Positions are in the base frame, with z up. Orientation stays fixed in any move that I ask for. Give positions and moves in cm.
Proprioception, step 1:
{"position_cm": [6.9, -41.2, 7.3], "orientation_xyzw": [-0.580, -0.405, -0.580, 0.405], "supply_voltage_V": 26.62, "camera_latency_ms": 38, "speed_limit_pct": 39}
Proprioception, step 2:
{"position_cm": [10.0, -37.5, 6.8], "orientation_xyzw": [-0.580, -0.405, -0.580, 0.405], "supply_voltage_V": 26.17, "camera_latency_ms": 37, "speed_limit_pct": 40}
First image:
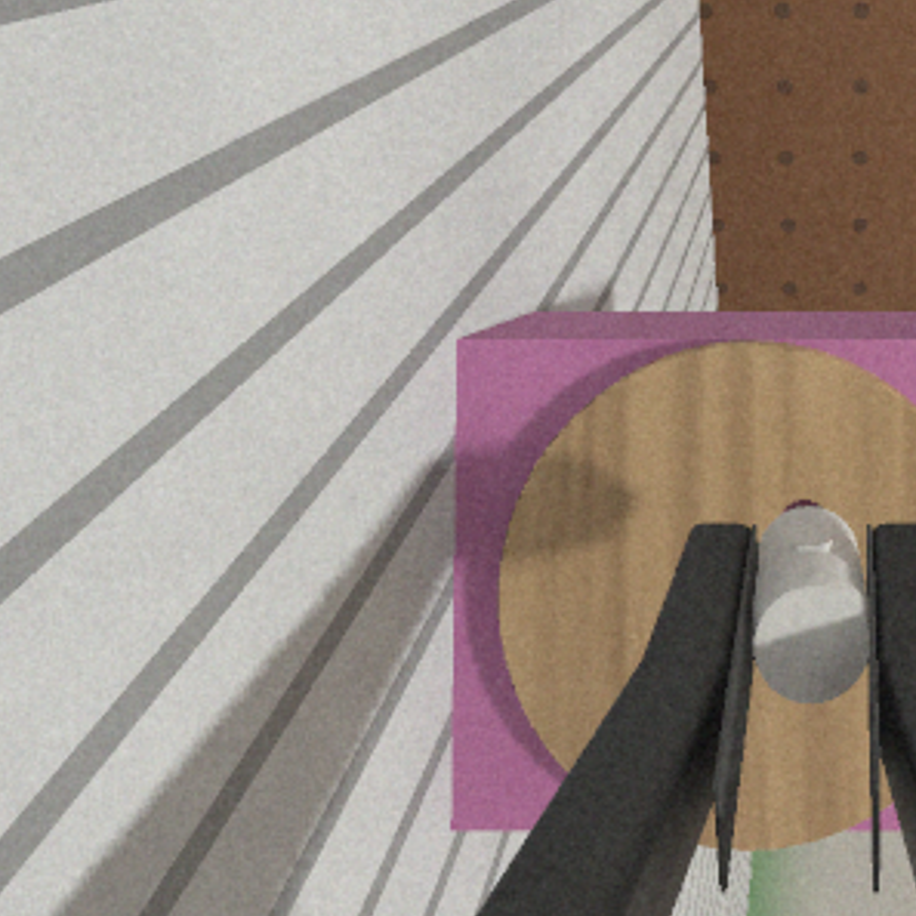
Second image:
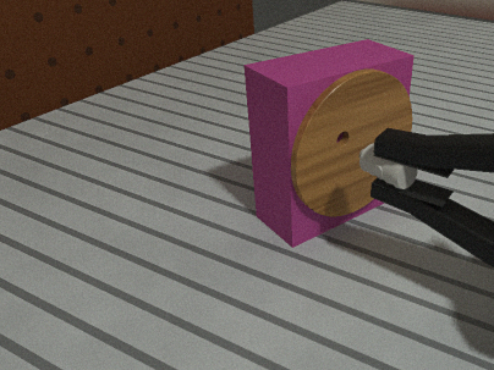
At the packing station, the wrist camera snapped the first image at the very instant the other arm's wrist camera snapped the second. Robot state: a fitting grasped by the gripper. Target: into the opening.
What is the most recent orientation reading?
[-0.580, -0.405, -0.580, 0.405]
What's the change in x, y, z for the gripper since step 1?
[3.1, 3.7, -0.5]
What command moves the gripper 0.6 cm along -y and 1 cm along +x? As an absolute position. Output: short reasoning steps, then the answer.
Now at [10.0, -37.5, 6.8]
Move by [1.0, -0.6, 0.0]
x: 10.0 + 1.0 = 11.0
y: -37.5 - 0.6 = -38.1
z: 6.8 + 0.0 = 6.8
So: [11.0, -38.1, 6.8]
